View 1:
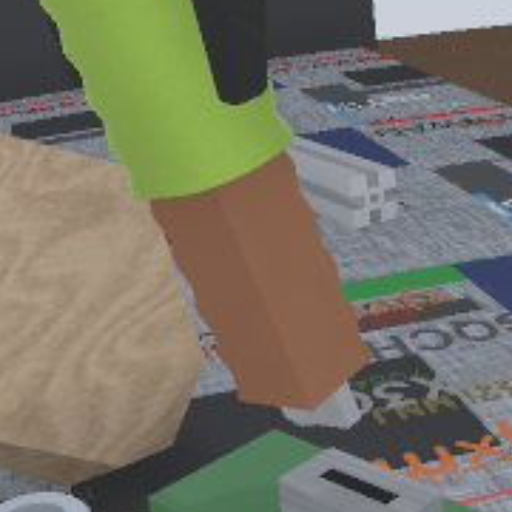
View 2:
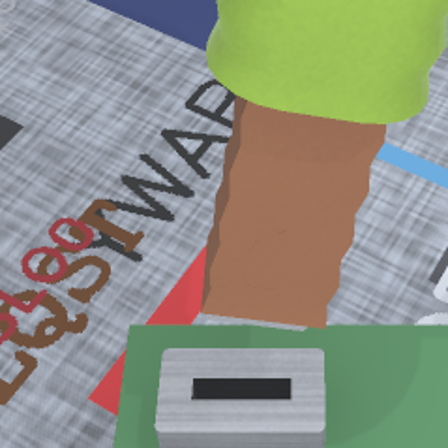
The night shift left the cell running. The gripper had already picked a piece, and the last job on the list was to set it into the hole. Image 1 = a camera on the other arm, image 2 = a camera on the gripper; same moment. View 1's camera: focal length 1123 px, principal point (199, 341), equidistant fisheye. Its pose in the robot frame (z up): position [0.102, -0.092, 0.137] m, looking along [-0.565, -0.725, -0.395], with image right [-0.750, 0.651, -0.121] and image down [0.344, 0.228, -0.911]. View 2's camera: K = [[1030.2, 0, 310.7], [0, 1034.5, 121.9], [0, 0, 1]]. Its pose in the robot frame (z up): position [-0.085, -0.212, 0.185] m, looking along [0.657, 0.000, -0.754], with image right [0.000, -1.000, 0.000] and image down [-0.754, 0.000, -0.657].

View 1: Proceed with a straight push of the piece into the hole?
No. Swing the piece's rear end 17° to the right, pivoting on its tip. Shift the piece 4.8 mm to the right and 1.3 mm away from the viewer. Then slide it straight in.

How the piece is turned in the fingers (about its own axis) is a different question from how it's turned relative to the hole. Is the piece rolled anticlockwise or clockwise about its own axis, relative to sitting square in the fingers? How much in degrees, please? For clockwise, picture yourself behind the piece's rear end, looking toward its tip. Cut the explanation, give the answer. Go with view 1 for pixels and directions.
1° anticlockwise

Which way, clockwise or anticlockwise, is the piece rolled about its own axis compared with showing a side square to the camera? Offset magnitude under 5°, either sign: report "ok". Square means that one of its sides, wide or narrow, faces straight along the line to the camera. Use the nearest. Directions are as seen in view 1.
anticlockwise
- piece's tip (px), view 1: (323, 418)
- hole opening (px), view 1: (358, 485)
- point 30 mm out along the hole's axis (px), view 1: (346, 317)
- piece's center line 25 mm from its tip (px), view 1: (263, 281)
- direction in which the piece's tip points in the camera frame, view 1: [0.40, 0.85, 0.35]
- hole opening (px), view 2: (241, 389)
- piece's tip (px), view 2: (255, 317)
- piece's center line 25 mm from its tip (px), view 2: (288, 187)
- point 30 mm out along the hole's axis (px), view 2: (230, 281)
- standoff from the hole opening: 13.6 mm
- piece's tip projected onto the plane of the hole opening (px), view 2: (259, 363)
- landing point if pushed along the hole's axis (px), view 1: (329, 492)
